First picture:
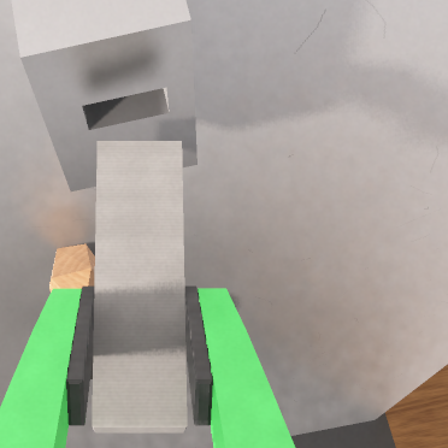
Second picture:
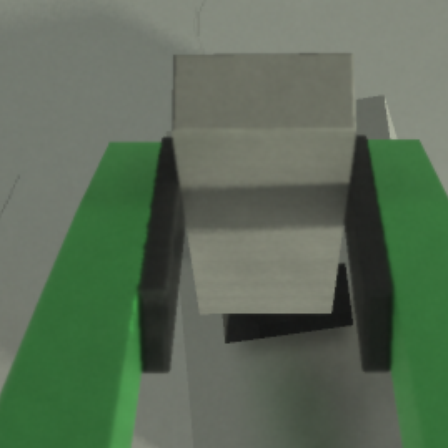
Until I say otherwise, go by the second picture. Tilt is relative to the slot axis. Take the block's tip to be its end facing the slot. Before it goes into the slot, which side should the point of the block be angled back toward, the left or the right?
It should be angled back toward the right.

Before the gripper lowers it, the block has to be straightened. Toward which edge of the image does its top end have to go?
Left

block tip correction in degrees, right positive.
11

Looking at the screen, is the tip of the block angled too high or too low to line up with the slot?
Too low

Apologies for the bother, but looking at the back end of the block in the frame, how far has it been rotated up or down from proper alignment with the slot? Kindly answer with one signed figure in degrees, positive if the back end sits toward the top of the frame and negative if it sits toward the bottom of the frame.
+4°

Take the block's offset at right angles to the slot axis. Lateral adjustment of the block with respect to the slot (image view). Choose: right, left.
Right

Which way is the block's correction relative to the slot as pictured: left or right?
Right

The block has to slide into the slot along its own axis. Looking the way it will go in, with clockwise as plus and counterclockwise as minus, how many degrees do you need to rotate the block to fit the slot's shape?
-5°
